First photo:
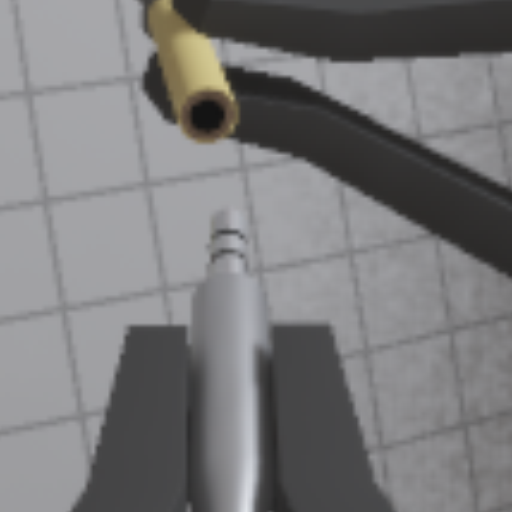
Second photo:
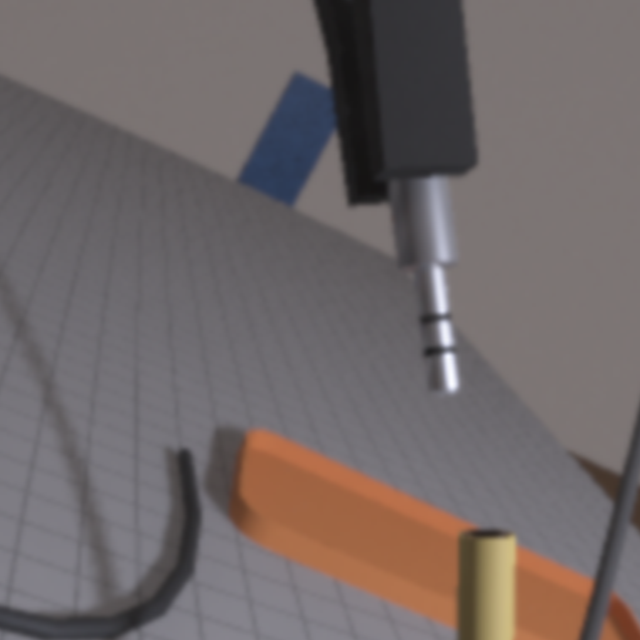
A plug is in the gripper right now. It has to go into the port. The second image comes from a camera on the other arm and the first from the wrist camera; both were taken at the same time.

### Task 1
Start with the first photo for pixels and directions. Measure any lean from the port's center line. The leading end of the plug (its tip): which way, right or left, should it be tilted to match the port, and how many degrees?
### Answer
Left, 9°

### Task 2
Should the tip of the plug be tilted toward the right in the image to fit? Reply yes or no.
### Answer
no

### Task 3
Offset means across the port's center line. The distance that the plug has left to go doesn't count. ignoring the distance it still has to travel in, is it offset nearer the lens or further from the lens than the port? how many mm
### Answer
further from the lens, 4.8 mm

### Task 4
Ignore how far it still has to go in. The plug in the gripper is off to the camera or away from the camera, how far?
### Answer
Away from the camera, 4.8 mm.

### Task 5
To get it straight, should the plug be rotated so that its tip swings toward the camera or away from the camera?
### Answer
Away from the camera

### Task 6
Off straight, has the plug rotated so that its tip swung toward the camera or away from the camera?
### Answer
Toward the camera

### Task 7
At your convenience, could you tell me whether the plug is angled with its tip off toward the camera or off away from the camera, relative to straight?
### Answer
Toward
